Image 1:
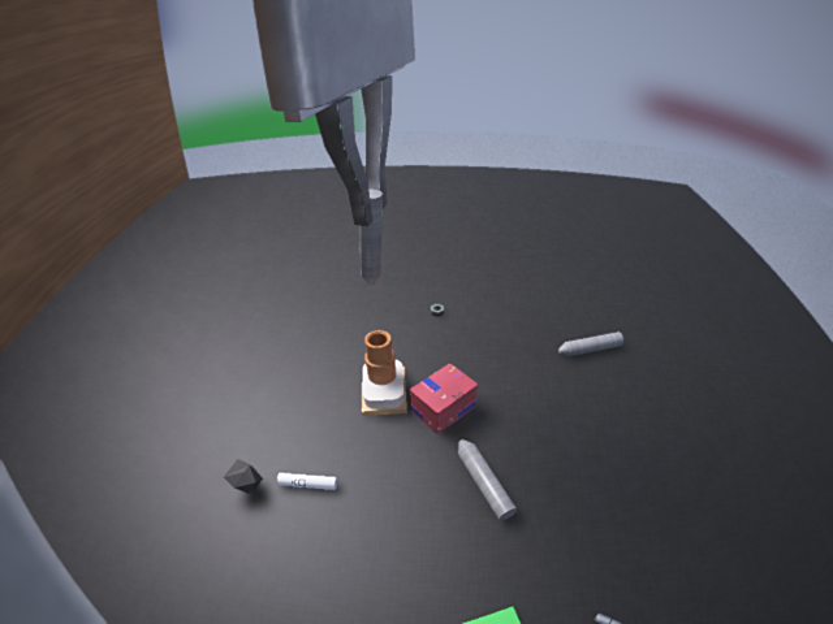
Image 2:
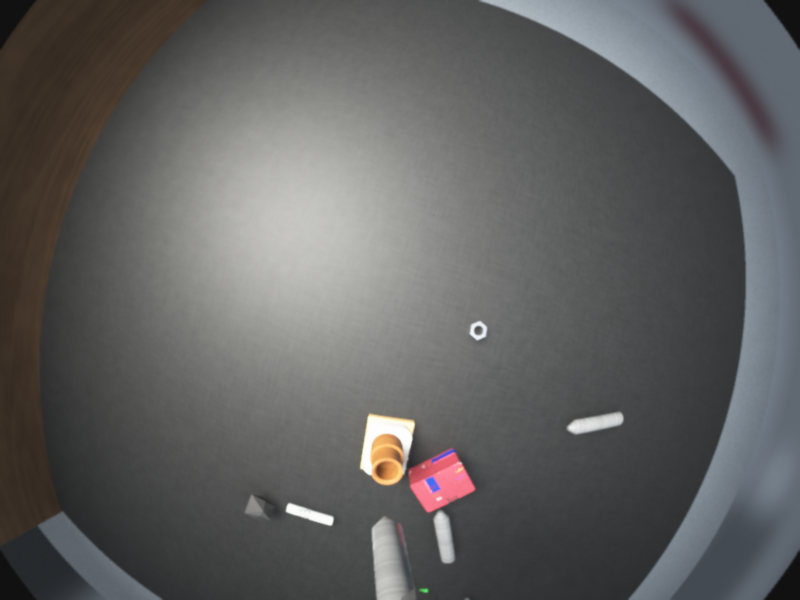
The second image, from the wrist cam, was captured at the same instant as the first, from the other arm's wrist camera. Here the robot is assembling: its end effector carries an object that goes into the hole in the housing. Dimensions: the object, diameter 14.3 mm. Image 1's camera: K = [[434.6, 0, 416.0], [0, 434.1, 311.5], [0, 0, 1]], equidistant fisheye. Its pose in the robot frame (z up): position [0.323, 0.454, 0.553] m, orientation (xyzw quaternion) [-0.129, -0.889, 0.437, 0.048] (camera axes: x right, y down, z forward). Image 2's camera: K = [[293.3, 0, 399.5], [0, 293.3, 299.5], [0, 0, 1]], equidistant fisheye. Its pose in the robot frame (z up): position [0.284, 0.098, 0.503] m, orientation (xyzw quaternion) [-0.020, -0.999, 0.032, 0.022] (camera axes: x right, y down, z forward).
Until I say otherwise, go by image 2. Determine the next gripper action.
Swing the object's back end 4° left and 3° toward the camera, pivoting on its leading end. Move the object 0.001 m right and 0.001 m away from the camera. Then slide it straight in.

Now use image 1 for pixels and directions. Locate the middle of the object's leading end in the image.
(370, 283)

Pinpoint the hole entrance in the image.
(377, 338)

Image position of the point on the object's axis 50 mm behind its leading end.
(370, 221)

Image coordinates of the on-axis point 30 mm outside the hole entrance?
(374, 308)

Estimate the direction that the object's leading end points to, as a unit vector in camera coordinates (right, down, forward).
[-0.06, 0.76, 0.64]

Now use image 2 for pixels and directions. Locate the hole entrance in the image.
(387, 472)

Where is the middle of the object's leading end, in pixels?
(386, 519)

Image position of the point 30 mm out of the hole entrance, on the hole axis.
(387, 496)

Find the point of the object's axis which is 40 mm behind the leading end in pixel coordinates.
(394, 579)

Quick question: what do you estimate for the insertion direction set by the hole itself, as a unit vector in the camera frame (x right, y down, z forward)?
[-0.04, 0.07, 1.00]

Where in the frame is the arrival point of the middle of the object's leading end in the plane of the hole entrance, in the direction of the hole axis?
(385, 471)

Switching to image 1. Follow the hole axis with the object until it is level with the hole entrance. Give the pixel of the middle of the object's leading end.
(376, 338)
